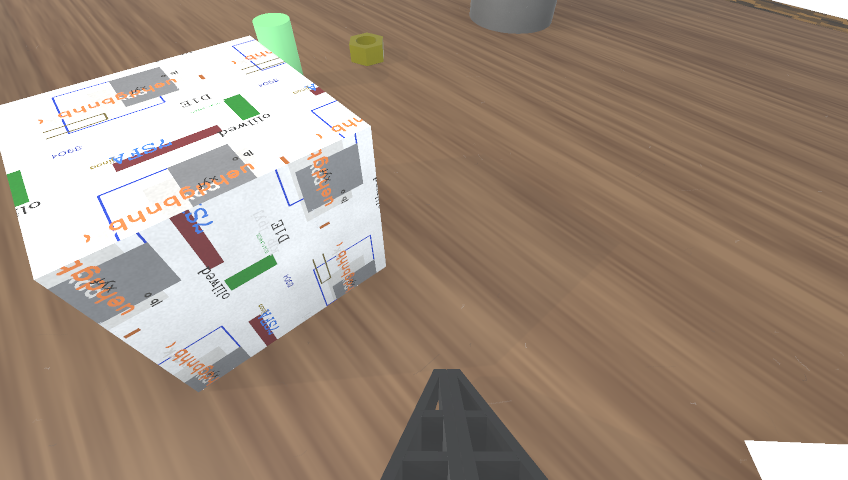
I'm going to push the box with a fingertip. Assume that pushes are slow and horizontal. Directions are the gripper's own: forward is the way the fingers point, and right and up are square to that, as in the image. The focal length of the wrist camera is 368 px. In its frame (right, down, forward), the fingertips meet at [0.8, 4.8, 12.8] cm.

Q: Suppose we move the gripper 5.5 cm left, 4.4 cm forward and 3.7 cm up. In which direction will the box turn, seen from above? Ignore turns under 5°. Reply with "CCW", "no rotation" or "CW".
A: CCW
